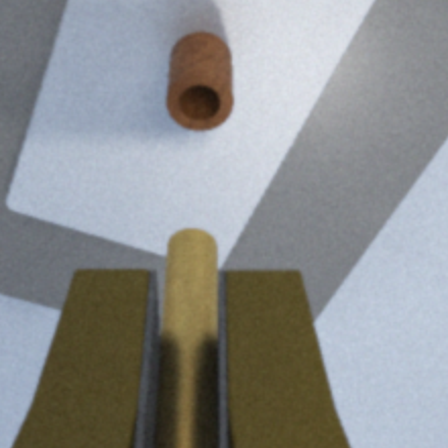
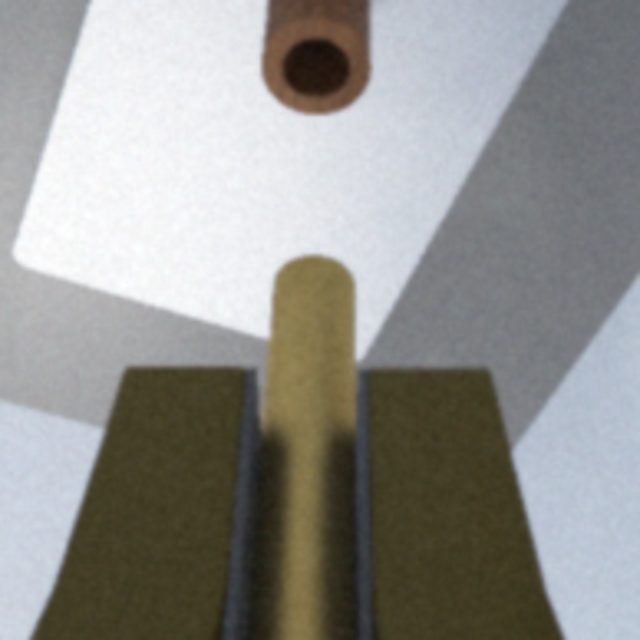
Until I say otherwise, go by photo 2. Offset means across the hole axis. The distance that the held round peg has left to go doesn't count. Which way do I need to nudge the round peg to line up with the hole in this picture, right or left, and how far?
Left, 0.6 mm

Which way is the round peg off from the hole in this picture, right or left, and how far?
Right, 0.6 mm

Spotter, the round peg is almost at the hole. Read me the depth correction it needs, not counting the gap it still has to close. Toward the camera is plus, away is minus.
-0.8 mm
